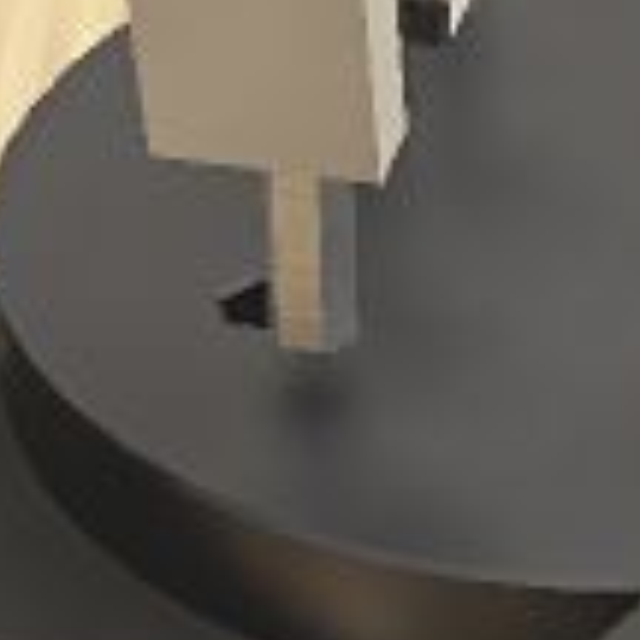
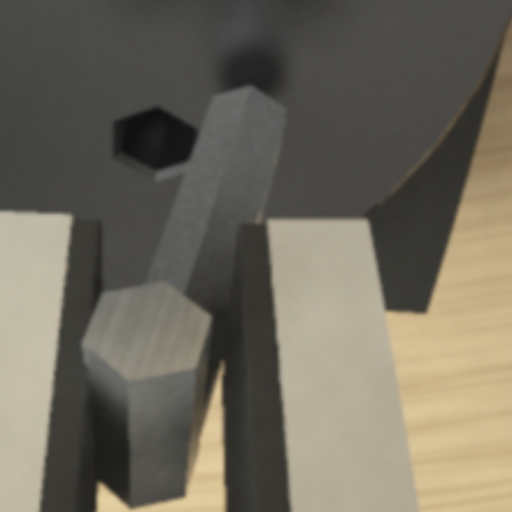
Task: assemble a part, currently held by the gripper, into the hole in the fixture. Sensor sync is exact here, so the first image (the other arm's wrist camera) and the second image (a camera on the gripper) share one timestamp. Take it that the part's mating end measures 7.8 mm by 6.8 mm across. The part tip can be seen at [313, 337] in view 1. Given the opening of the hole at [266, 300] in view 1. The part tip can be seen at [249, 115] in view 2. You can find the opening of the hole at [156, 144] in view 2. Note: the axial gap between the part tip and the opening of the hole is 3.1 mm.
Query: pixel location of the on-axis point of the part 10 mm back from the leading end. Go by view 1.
[310, 231]
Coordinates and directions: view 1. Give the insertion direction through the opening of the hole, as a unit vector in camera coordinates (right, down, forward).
[0.02, 0.82, 0.57]
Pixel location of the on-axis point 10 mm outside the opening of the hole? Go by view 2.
[141, 215]
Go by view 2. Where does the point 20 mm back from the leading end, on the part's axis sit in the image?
[198, 276]
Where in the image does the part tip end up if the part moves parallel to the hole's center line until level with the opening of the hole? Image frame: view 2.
[251, 95]
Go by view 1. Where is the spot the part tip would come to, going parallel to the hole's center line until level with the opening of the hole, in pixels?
[316, 366]
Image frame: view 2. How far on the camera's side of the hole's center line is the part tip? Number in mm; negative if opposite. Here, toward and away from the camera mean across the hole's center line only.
8.1
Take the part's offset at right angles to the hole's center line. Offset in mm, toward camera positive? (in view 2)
8.1 mm
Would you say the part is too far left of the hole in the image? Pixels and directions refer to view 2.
No
